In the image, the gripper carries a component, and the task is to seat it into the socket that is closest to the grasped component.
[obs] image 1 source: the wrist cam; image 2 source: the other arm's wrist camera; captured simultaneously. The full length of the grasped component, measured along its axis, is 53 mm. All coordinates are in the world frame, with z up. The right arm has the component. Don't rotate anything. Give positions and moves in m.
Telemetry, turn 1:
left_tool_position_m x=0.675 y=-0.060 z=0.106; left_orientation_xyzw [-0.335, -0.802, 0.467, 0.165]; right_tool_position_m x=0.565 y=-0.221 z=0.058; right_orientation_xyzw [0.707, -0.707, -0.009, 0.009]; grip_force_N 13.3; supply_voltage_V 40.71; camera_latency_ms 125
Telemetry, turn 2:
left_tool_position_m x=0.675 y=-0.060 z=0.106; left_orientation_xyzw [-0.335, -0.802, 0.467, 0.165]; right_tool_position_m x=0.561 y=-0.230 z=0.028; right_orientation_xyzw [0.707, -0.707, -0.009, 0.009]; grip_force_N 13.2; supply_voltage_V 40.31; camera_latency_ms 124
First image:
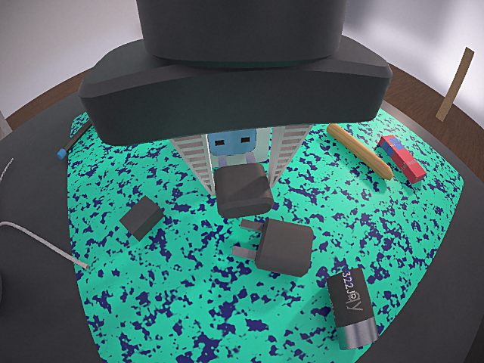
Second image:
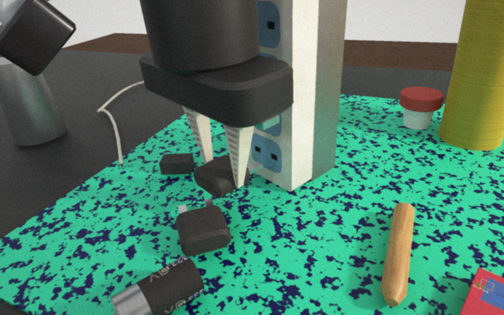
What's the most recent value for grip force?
13.2 N
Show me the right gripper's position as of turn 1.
x=0.565 y=-0.221 z=0.058
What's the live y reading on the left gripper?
-0.060 m
